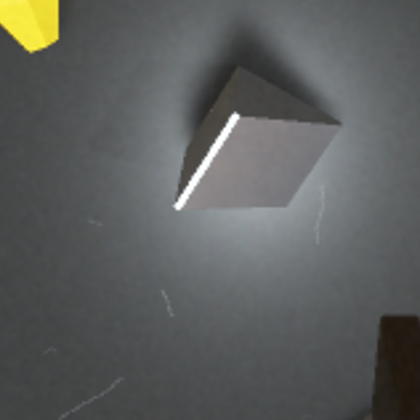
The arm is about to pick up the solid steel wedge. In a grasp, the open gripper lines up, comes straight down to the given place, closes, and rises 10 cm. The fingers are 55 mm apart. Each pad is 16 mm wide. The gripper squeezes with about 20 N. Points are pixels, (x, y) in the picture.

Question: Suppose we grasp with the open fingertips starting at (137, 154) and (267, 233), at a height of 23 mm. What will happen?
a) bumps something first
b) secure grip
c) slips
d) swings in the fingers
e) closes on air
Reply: d
